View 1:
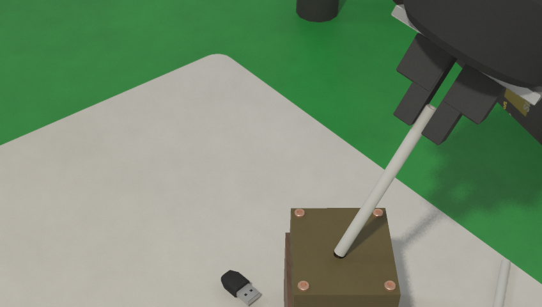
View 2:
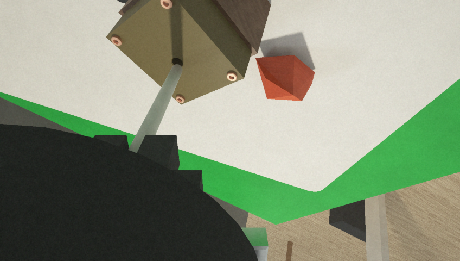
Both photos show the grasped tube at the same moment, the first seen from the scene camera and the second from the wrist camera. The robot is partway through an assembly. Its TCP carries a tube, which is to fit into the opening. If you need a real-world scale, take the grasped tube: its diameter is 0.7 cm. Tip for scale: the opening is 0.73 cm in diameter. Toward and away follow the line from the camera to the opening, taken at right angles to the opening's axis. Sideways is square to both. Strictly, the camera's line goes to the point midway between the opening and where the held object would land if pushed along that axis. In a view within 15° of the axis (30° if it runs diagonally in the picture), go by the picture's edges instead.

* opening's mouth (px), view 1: [340, 253]
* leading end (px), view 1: [339, 252]
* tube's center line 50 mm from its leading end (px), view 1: [380, 188]
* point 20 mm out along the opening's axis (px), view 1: [342, 230]
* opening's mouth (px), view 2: [177, 62]
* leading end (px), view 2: [177, 69]
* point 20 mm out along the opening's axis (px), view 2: [166, 84]
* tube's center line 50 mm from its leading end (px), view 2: [161, 101]
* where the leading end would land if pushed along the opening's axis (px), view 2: [179, 65]
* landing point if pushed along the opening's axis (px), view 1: [338, 256]

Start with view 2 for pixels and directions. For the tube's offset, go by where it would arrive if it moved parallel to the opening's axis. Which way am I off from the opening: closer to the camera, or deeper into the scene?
Deeper into the scene.

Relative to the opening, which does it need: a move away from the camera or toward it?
toward

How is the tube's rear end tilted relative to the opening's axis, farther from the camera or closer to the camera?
closer

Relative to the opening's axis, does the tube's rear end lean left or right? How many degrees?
0 degrees
